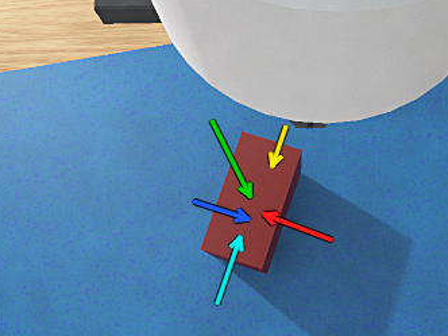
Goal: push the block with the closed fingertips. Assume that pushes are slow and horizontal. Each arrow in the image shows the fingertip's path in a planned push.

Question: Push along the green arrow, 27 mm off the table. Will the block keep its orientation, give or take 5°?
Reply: No
